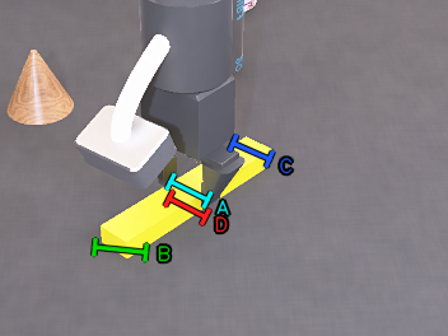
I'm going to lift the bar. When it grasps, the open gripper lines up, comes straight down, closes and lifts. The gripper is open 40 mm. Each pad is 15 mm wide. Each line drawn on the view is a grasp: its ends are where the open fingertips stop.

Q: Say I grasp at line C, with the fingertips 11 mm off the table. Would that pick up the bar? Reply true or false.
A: true
